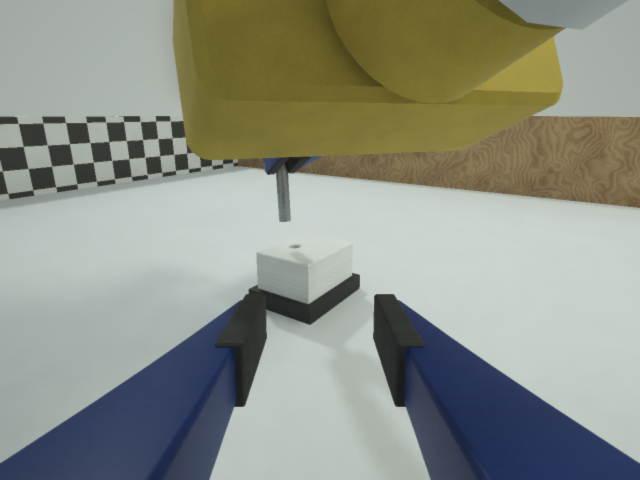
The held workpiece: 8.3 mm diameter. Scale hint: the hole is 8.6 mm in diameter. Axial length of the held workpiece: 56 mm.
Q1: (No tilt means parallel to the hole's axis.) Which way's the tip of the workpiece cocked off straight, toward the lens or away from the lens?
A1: Toward

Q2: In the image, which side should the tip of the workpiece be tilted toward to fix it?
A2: Left

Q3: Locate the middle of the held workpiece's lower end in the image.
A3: (285, 220)

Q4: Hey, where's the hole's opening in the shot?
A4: (294, 245)

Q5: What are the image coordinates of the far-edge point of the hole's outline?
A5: (294, 244)

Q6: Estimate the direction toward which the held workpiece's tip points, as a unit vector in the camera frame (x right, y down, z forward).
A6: [0.05, 0.98, 0.21]

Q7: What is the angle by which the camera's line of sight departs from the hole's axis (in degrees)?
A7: 71

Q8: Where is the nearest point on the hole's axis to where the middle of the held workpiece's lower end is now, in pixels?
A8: (294, 221)

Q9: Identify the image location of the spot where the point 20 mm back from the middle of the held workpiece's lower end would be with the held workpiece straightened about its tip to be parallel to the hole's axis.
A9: (284, 192)

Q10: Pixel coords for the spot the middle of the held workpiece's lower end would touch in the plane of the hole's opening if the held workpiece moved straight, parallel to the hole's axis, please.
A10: (285, 245)
